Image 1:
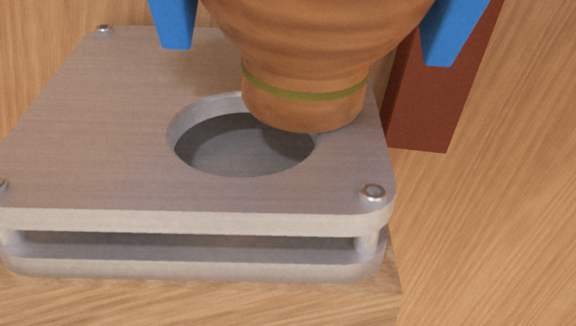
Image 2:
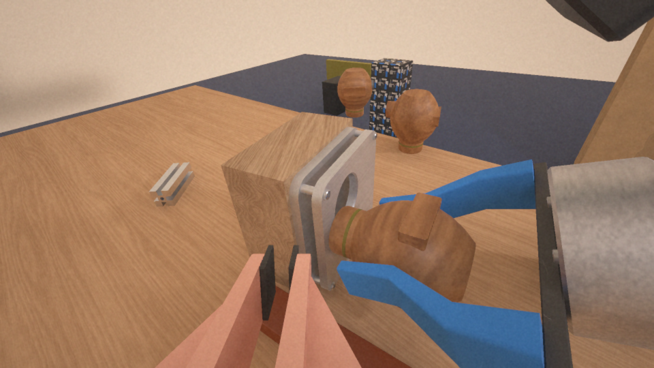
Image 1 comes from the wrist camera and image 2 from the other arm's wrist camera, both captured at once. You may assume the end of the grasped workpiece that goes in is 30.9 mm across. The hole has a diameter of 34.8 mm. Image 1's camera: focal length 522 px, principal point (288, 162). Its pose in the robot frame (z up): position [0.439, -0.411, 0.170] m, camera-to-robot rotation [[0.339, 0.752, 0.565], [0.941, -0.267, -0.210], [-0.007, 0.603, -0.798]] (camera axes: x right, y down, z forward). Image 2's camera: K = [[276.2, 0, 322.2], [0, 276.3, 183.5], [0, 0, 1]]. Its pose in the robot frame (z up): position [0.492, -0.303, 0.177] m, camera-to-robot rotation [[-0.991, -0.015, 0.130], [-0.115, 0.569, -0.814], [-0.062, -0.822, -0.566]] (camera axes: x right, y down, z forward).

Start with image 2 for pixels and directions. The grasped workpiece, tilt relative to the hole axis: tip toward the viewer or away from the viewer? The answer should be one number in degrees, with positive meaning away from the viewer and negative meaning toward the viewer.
3
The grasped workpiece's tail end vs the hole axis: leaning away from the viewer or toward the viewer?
toward
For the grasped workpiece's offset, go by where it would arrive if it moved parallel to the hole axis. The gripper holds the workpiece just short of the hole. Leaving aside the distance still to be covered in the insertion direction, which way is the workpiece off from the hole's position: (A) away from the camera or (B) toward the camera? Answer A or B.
B
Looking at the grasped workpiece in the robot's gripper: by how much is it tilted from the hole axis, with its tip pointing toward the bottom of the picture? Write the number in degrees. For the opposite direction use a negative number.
-1
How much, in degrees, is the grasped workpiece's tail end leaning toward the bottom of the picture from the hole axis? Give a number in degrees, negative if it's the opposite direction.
1
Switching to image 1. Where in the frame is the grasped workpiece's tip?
(301, 100)
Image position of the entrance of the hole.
(244, 129)
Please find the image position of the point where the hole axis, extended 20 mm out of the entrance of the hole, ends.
(242, 51)
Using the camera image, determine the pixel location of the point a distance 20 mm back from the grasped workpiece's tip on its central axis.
(309, 26)
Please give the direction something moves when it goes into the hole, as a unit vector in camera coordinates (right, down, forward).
[-0.02, 0.80, 0.60]
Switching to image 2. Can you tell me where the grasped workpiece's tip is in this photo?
(340, 228)
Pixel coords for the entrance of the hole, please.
(347, 200)
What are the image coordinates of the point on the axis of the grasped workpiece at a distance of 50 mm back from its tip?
(420, 255)
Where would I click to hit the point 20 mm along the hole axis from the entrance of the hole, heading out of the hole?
(377, 208)
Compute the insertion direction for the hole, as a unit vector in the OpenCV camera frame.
[-0.88, -0.22, 0.42]
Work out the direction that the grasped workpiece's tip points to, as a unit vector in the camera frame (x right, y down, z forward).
[-0.86, -0.23, 0.46]
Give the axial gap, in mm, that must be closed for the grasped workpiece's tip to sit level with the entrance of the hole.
0.8 mm
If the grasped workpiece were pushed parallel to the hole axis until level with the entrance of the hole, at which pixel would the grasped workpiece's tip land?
(338, 228)
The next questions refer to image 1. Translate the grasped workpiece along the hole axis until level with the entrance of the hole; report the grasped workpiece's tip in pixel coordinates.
(301, 103)
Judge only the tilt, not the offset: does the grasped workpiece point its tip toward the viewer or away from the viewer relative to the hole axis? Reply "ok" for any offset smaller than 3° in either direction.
ok
